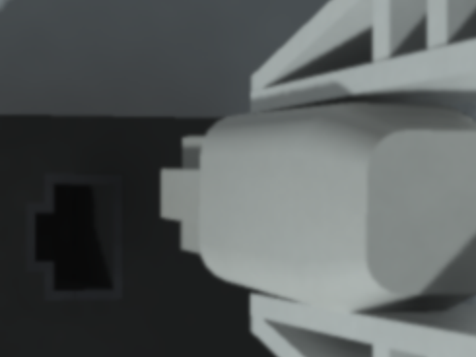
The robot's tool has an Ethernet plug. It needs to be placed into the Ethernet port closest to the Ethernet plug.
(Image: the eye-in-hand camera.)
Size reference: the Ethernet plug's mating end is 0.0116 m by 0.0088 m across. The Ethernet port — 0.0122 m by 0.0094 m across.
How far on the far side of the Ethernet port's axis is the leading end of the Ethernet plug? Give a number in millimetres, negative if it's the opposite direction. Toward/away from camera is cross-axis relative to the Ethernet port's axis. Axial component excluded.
10
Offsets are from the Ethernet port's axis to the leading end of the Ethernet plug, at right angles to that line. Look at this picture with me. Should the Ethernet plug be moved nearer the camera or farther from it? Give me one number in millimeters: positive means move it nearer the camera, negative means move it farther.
+10 mm
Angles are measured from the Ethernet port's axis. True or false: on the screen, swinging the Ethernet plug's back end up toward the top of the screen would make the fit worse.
False
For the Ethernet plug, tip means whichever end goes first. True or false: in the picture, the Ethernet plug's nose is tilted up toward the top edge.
True
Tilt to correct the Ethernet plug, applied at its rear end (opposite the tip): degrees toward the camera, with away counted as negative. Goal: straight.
-6°
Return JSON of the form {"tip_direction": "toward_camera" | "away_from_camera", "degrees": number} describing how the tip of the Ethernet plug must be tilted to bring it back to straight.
{"tip_direction": "toward_camera", "degrees": 6}
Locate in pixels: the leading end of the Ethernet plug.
(211, 193)
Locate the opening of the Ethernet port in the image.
(83, 237)
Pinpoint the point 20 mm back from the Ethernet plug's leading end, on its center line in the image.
(295, 200)
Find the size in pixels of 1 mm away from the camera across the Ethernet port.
8.4
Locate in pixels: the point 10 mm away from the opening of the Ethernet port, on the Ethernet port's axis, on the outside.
(116, 239)
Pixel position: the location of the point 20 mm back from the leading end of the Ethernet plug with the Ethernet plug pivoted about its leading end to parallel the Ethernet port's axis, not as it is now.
(317, 191)
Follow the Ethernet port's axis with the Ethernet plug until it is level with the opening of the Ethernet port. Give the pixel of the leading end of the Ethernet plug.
(164, 194)
